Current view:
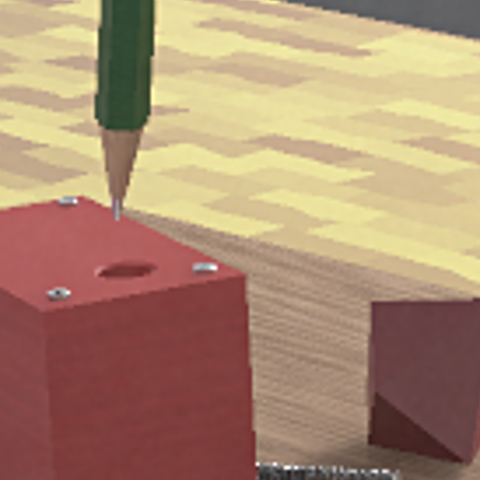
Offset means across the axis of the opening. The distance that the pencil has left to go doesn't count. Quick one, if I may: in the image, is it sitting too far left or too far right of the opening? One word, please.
left
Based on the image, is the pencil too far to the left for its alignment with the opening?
Yes
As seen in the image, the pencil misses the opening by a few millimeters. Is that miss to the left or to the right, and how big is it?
To the left, 1.2 mm
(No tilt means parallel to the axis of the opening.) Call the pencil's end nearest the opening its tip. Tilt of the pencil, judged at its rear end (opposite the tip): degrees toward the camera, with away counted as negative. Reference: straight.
14.6°
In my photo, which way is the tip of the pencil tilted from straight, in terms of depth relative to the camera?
Away from the camera
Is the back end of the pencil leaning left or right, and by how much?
Right, 5.9°
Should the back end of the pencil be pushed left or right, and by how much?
Left, 5.9°
